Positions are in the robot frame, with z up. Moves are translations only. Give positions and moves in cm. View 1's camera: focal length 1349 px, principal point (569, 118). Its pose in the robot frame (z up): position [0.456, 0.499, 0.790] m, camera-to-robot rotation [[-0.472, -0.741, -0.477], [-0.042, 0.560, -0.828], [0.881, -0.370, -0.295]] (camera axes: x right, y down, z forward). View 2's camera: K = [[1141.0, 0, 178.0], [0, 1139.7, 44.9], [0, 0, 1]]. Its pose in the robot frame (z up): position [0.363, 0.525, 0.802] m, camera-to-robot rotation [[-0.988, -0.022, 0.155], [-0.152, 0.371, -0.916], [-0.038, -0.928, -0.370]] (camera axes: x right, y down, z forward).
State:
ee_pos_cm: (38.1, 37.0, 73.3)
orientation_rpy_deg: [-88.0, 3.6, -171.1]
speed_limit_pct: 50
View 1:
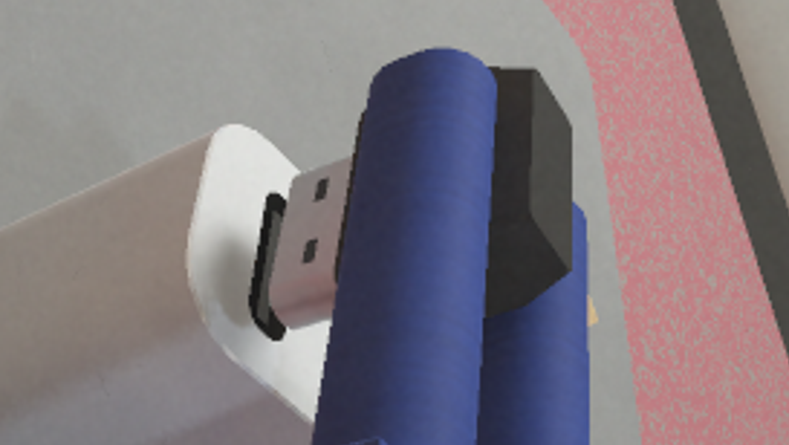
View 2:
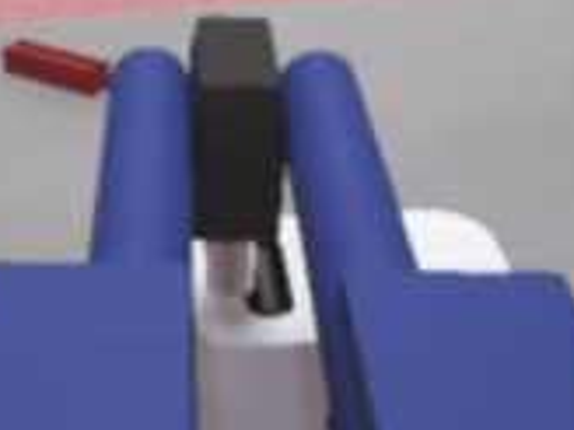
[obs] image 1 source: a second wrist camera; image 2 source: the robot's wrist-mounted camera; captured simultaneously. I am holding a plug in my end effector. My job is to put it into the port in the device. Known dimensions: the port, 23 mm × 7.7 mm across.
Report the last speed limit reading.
50%
